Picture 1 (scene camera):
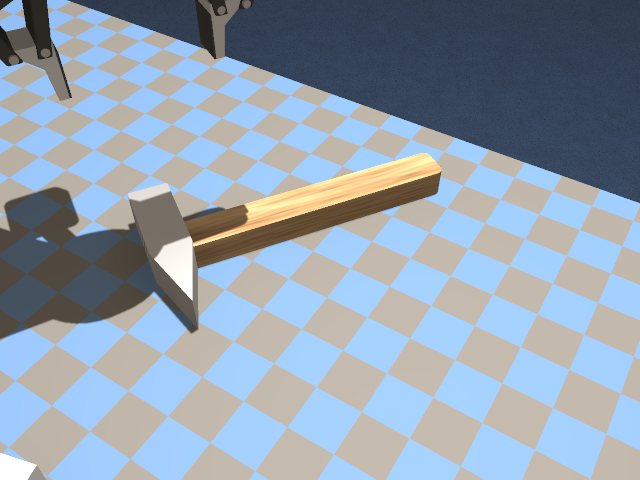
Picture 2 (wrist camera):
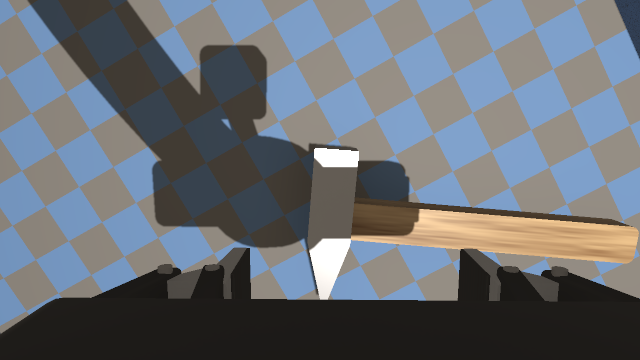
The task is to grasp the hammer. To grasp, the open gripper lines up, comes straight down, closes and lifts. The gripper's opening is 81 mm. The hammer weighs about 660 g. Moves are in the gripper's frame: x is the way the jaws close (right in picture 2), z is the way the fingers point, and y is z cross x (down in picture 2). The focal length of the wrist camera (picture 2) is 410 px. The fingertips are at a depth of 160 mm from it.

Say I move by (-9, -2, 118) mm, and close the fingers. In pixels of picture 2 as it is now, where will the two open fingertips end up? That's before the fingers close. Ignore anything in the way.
(270, 204) and (391, 205)

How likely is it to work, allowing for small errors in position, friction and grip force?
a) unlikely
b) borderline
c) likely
b
